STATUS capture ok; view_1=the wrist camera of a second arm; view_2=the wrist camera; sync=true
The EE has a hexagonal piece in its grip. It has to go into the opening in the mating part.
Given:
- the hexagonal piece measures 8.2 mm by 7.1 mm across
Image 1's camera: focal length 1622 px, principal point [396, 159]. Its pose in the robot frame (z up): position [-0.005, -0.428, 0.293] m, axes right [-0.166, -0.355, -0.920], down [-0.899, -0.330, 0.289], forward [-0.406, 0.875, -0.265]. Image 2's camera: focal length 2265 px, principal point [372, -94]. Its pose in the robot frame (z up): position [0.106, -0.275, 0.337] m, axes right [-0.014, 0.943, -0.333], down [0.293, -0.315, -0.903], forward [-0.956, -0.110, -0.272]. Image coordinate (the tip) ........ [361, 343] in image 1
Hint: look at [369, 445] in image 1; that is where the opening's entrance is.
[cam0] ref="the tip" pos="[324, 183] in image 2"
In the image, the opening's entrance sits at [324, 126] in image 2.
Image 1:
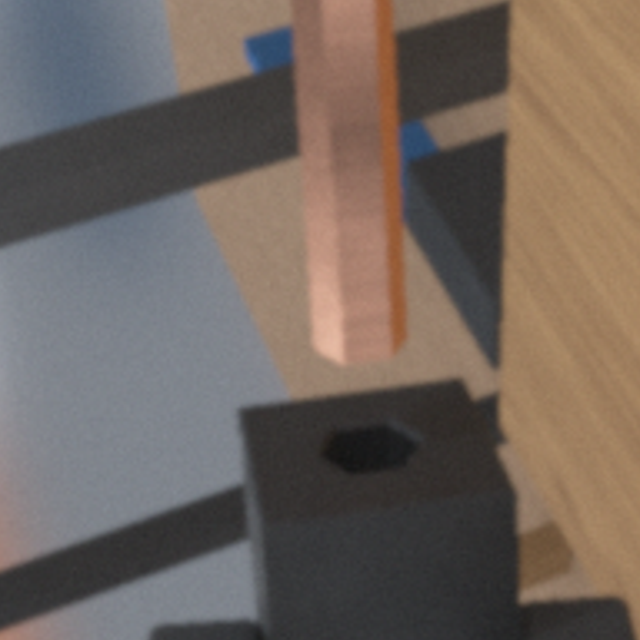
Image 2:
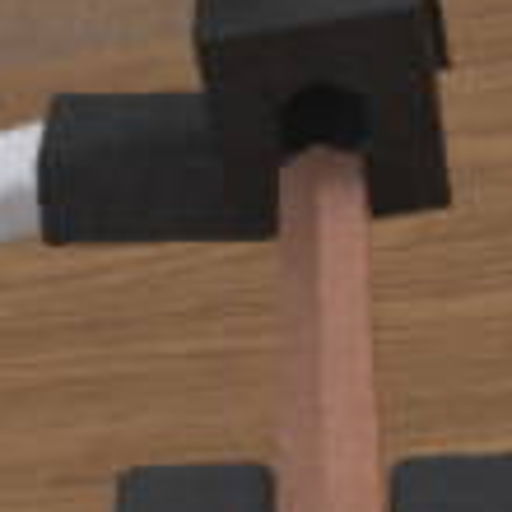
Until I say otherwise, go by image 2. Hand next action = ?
It's lined up and straight, so guide it straight in.
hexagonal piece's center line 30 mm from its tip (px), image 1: [342, 12]
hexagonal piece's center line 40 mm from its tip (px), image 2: [333, 475]
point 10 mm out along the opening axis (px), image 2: [325, 182]
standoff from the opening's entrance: 10.5 mm
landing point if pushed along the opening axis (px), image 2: [323, 124]
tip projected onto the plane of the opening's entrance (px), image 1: [367, 446]

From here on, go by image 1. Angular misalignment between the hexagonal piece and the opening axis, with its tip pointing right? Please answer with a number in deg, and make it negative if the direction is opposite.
0
